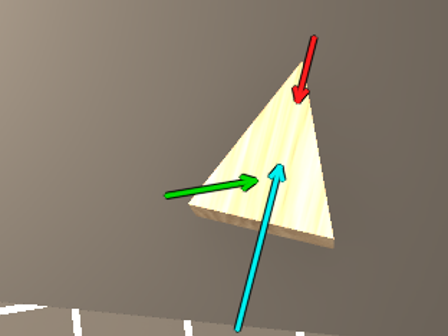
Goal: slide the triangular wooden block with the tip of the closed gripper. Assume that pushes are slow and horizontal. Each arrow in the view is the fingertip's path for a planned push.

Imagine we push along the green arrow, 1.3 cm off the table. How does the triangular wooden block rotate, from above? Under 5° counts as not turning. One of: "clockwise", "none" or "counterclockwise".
counterclockwise
